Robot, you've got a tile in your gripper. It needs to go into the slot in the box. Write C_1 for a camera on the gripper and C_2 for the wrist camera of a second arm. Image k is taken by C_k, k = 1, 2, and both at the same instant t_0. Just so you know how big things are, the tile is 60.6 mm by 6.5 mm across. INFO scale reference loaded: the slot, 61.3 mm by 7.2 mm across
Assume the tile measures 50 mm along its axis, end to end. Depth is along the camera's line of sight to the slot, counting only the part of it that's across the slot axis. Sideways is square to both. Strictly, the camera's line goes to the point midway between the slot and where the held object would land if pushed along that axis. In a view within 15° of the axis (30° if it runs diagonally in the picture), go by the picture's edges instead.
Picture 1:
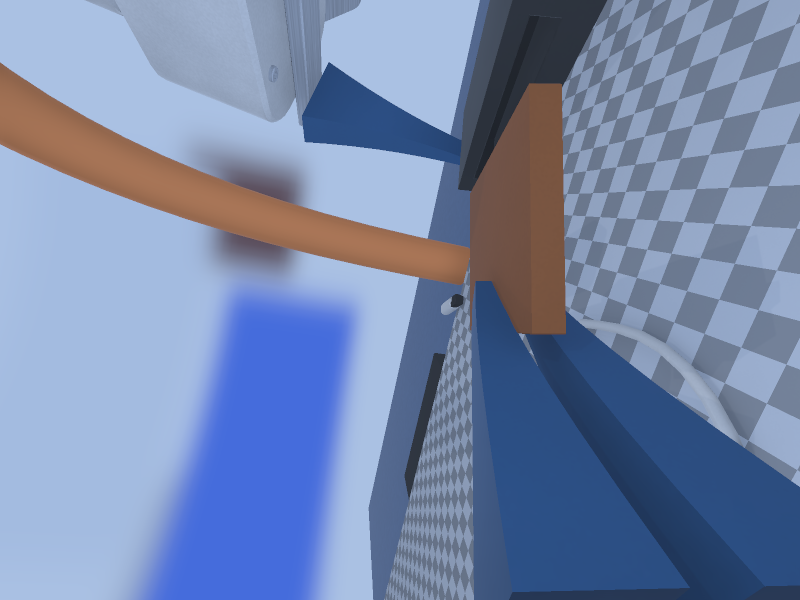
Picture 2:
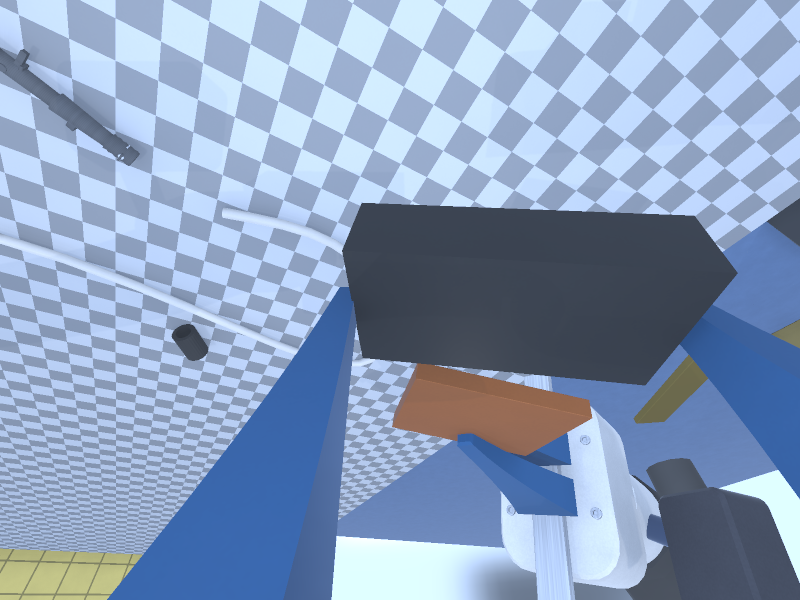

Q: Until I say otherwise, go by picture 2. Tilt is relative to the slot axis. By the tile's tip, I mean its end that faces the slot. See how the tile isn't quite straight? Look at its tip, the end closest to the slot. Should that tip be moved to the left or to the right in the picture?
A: Left
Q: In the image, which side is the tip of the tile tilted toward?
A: Right
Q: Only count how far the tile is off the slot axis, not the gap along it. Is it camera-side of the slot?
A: Yes.
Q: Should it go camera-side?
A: No.
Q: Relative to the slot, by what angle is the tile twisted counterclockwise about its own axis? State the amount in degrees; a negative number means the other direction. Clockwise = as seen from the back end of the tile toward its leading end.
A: 0
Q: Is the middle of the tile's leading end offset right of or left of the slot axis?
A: right
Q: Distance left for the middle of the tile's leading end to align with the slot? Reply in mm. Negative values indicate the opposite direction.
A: 6.9
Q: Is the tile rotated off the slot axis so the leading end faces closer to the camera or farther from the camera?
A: closer
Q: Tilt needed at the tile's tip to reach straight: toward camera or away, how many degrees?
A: Away, 2°
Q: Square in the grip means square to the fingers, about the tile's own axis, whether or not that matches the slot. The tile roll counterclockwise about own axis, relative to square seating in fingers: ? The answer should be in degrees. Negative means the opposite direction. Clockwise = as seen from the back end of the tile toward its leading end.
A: 1
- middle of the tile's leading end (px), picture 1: (502, 154)
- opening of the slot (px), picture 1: (506, 119)
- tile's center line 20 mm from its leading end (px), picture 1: (502, 224)
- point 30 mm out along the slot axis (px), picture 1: (503, 203)
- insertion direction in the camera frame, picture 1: [0.11, -0.95, 0.29]
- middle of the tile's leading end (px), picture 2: (505, 389)
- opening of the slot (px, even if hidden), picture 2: (492, 347)
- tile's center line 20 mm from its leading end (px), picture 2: (483, 410)
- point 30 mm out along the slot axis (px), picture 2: (481, 397)
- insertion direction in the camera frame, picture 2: [-0.04, -0.70, -0.72]
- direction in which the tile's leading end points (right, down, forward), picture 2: [0.17, -0.58, -0.79]
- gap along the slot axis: 18.8 mm
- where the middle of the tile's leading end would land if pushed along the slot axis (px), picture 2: (515, 356)
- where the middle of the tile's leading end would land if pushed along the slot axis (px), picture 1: (504, 101)
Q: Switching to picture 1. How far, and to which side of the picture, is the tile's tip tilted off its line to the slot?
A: 2° to the left
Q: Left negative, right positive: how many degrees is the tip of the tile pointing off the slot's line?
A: -2°
